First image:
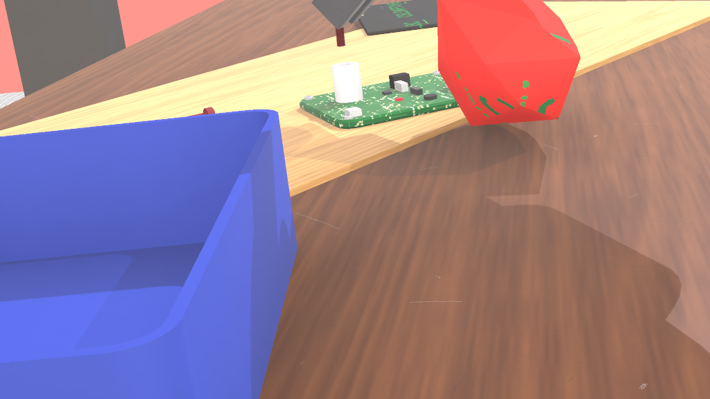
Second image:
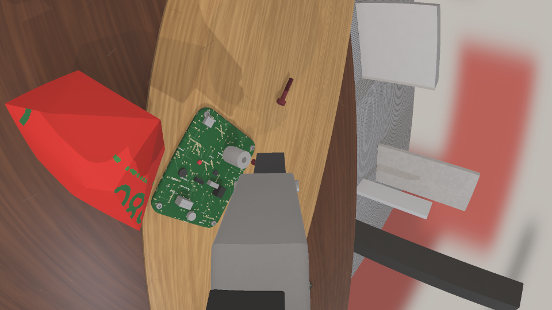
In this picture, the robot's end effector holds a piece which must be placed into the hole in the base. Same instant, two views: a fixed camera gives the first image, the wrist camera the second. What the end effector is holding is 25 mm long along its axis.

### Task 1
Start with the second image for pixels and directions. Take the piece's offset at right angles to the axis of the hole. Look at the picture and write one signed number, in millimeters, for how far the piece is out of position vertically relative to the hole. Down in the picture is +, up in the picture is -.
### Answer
-1.3 mm

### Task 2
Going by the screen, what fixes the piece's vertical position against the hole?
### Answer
Bring it lower
